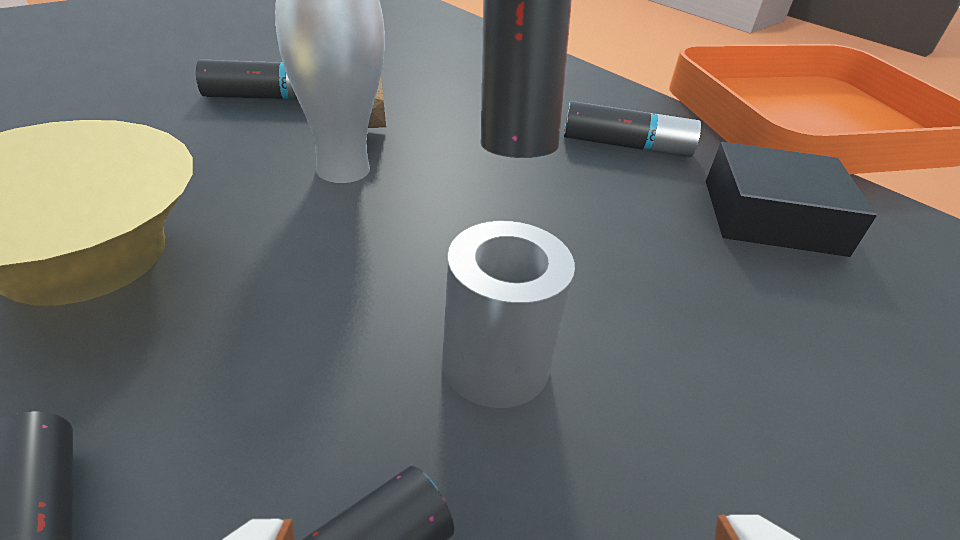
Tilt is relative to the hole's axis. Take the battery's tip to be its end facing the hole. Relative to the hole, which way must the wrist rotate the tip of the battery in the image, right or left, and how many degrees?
Left, 5 degrees
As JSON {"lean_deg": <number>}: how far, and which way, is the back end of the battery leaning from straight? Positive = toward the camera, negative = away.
{"lean_deg": -9}
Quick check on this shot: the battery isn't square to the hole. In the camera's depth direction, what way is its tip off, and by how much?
Toward the camera, 9°
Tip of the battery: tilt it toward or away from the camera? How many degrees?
Away, 9°
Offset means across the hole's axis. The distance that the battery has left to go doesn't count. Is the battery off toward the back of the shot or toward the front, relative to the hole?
Toward the back
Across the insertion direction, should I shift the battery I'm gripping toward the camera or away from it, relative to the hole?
I should shift it toward the camera.
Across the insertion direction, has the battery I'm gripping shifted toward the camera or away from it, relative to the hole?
It has shifted away from the camera.
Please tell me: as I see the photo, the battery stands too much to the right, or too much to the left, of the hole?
Too much to the left
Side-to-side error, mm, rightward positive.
-2.1 mm
